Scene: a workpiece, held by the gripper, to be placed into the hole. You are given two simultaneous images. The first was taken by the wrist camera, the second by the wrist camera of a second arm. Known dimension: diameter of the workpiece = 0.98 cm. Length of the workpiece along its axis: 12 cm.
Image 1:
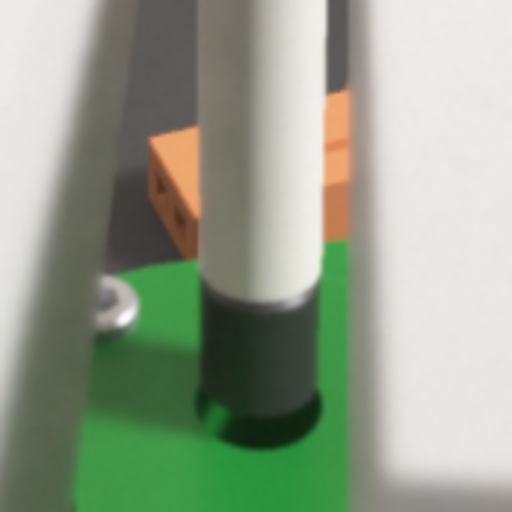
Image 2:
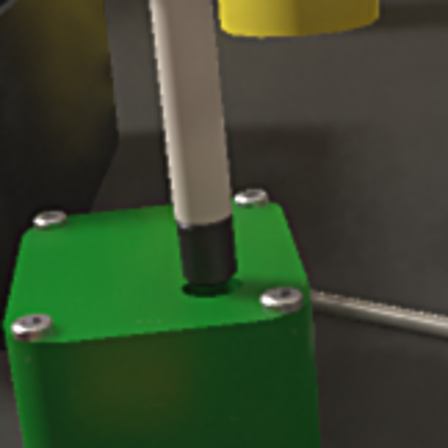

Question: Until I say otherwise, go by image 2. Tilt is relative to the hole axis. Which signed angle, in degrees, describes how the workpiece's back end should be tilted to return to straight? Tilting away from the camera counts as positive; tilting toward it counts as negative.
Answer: +4.7°

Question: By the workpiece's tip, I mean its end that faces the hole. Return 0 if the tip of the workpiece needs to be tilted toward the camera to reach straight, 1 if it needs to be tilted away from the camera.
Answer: 0

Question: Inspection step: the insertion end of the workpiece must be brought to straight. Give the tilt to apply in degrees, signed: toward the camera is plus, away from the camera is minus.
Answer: 4.7°
